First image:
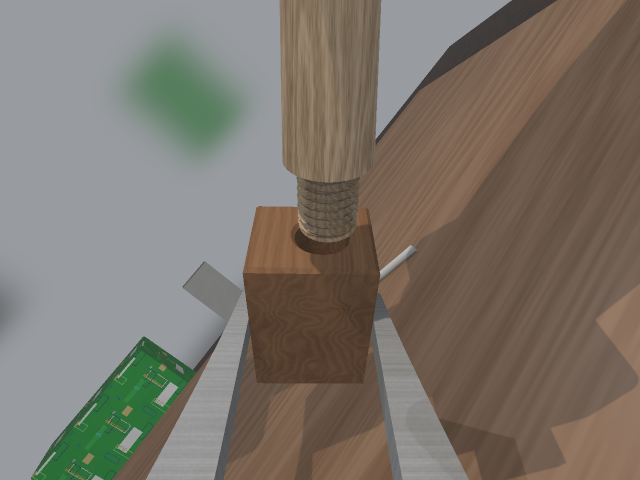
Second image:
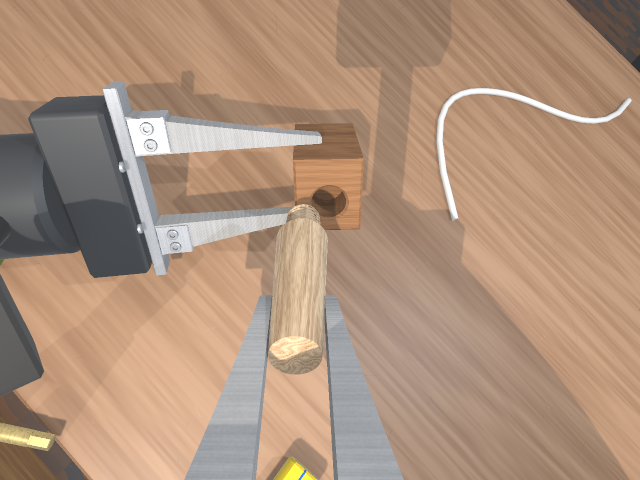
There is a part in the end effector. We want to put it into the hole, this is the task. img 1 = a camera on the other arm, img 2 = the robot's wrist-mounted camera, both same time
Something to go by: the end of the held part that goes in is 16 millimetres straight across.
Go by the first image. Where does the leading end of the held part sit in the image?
(327, 225)
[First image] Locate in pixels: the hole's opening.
(322, 234)
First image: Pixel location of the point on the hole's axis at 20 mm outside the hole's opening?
(324, 178)
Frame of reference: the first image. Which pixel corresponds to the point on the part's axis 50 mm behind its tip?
(330, 19)
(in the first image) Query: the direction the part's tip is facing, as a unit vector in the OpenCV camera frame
[0.00, 0.77, 0.64]
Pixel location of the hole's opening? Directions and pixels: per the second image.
(328, 203)
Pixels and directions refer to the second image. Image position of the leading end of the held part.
(303, 218)
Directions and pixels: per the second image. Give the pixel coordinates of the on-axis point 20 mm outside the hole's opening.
(331, 223)
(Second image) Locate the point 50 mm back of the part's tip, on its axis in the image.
(299, 283)
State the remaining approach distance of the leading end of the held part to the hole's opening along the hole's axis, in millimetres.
13 mm
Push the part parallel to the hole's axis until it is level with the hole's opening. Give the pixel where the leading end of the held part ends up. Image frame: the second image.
(303, 205)
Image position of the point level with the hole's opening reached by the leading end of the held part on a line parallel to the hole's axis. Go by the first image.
(326, 260)
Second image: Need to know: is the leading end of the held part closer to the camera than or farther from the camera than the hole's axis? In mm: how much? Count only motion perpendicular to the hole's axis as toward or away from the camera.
farther, 1 mm
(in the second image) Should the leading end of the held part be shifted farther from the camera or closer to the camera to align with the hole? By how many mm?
closer, 1 mm
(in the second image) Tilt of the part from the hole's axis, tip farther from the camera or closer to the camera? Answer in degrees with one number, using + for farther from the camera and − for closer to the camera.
1
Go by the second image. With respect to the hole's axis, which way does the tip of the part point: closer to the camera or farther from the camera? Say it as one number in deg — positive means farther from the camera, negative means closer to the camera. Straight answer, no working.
1
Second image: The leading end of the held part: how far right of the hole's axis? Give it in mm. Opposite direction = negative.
-13
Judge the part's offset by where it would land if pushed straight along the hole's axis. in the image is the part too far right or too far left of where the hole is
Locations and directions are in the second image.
too far left
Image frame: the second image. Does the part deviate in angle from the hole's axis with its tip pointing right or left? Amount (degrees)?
right, 1°
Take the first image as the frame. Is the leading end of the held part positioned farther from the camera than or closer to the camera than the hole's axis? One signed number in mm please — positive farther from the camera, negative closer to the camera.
-13
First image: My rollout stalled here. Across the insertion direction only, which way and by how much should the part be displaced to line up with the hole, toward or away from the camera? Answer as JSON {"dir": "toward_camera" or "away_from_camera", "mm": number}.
{"dir": "away_from_camera", "mm": 13}
